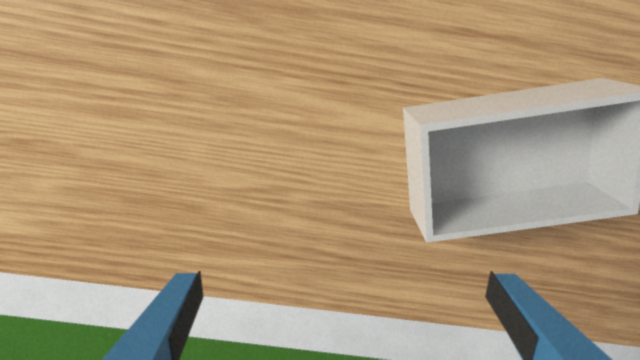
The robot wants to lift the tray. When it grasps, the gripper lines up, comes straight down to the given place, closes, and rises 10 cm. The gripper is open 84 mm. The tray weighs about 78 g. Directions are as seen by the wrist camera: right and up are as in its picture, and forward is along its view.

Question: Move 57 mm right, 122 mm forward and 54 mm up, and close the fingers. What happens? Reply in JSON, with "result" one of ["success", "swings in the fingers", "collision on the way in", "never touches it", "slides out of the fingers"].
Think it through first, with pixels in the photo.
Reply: Open fingertips: (358, 140) and (498, 141)
Their height above the table: 19 mm
Way in: clear.
The fingers overlap it by 24 mm from their tips.
Width at the pads: 4 mm
Once gripped, the pads press on it head-on.
Weight: about 78 g
Center of mass: (512, 156), 63 mm horizontally from the middle of where it's gripped
The pads can hold that.
Answer: {"result": "success"}
